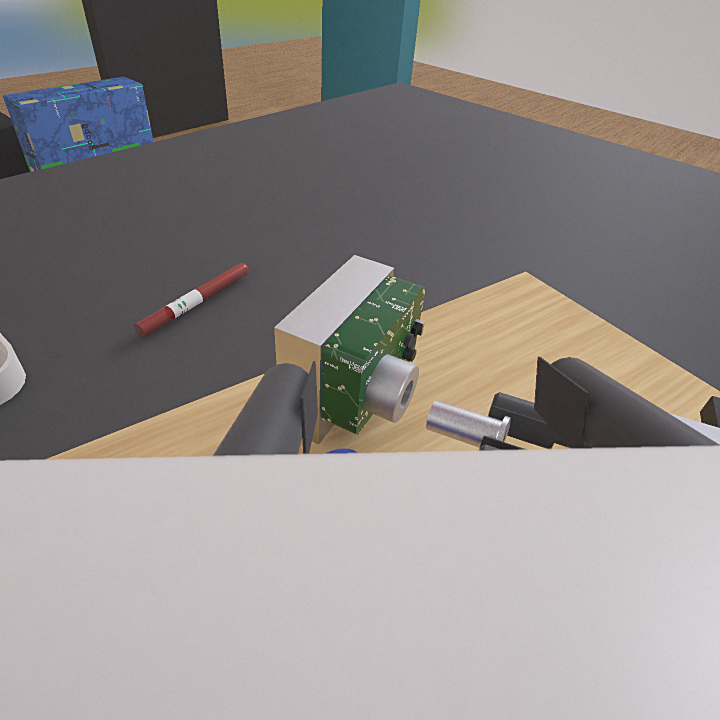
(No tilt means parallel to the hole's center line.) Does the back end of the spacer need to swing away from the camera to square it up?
Yes
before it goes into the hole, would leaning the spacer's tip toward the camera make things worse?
no
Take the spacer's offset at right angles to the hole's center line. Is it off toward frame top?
No
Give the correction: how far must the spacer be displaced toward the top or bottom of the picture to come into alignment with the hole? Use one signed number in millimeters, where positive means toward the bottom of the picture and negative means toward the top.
-4.0 mm
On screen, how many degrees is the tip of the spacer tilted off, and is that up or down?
4°, down
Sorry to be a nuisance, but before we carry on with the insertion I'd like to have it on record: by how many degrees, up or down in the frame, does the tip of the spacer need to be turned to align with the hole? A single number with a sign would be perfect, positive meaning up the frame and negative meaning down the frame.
+4°
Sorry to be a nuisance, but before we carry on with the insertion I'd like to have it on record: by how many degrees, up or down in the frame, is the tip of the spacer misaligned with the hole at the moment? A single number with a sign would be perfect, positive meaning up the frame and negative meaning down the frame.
-4°
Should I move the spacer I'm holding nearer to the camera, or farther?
I should move it farther.
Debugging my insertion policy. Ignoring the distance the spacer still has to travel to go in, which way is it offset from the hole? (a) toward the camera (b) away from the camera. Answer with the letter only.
a
